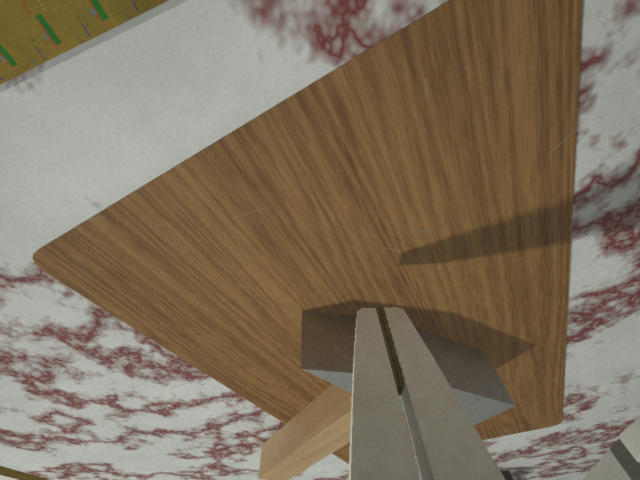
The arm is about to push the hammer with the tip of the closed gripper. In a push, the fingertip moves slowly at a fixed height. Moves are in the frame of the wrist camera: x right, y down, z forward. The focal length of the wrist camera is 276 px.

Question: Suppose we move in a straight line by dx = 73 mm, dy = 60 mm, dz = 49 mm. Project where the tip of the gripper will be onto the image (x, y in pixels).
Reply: (486, 394)

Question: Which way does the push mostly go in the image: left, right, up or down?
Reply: right

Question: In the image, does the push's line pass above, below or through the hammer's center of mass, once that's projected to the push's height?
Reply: Above it

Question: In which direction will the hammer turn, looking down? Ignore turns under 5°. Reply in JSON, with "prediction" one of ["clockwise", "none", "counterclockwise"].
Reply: {"prediction": "clockwise"}
